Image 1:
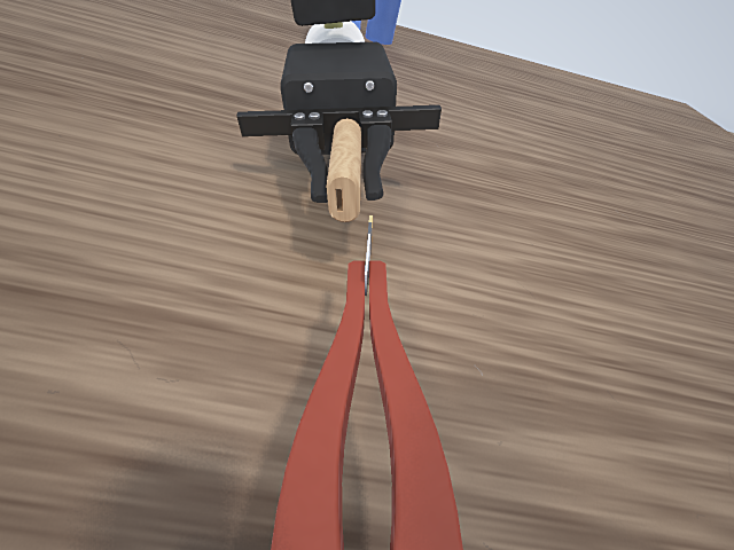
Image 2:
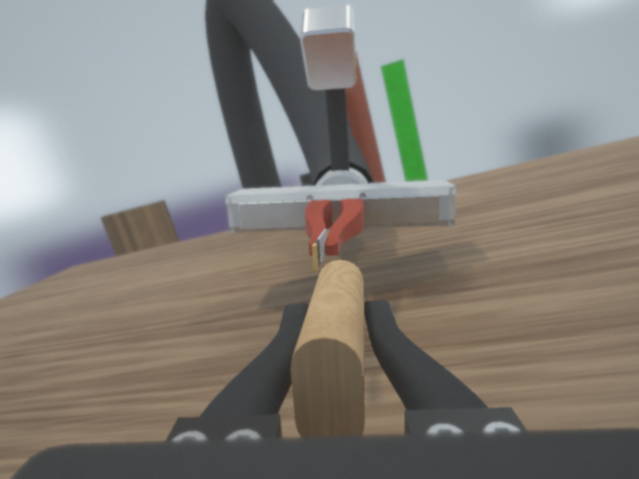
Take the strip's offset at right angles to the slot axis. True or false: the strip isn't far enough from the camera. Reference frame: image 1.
True
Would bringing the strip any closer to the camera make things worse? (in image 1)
Yes
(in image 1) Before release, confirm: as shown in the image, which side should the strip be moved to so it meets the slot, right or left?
Left
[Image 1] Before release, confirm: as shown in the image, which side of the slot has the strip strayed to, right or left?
Right
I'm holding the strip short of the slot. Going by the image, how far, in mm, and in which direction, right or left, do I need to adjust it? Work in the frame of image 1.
12.9 mm, left
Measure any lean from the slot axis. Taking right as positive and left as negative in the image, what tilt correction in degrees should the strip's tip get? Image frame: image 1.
-3.5°
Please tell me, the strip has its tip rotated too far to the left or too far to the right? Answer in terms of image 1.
Too far to the right.
